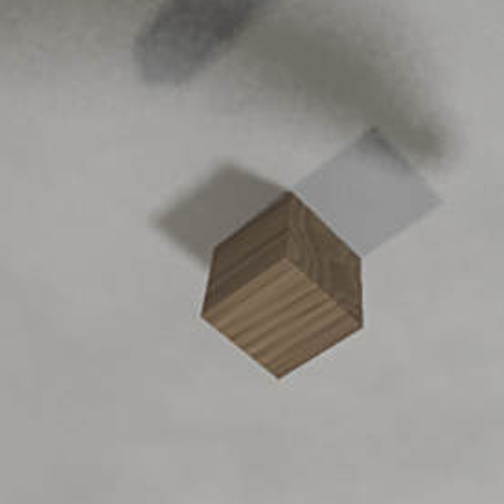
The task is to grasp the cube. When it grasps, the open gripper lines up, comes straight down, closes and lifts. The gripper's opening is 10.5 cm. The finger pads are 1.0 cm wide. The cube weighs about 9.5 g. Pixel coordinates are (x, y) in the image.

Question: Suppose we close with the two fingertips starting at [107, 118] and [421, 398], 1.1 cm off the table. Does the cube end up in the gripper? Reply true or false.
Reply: true
